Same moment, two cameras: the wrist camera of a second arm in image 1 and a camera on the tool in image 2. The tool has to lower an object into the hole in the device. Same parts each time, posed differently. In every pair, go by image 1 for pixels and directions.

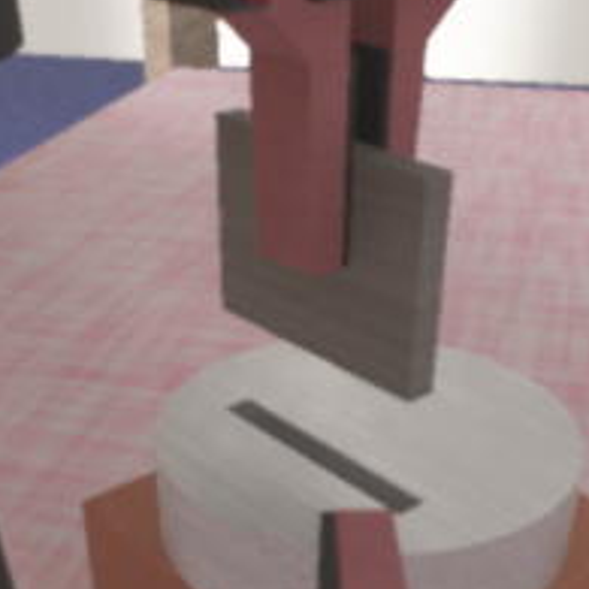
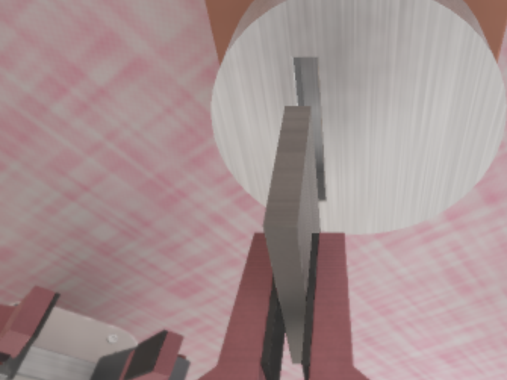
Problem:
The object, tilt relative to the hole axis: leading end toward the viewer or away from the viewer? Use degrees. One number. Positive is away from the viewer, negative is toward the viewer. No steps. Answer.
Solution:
0

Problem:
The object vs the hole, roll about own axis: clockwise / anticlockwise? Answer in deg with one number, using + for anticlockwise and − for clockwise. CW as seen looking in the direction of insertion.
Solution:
0

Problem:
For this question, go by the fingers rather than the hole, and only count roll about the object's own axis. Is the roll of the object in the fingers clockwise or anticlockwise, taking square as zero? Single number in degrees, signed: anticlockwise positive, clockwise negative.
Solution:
0
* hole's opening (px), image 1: (316,450)

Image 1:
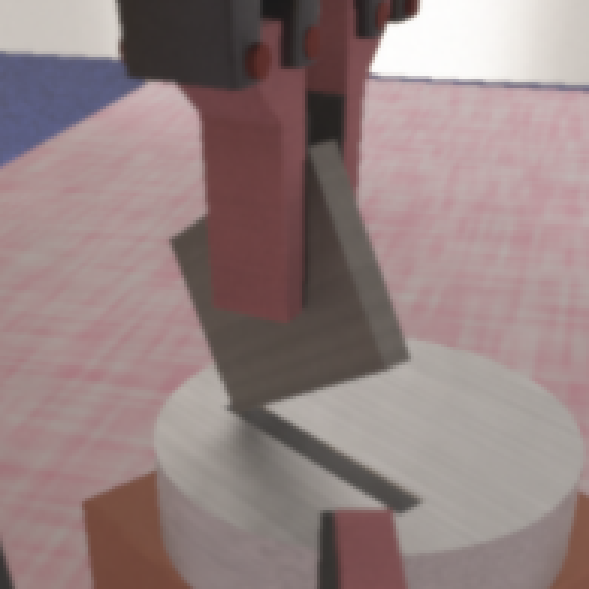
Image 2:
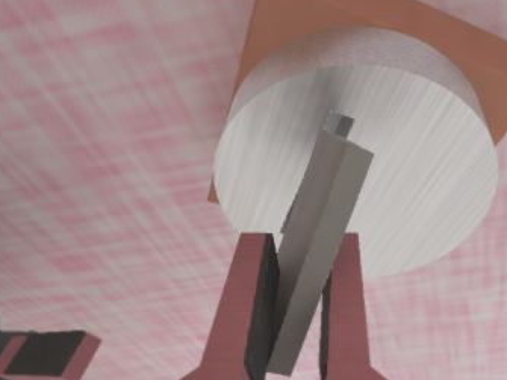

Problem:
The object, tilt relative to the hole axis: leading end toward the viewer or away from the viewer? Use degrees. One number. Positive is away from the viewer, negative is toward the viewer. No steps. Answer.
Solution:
-25

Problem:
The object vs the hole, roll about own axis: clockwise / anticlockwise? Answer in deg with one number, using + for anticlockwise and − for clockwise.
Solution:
-2

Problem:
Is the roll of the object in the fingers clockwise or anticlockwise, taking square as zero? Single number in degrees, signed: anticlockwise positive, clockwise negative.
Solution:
-21
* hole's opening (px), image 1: (316,450)
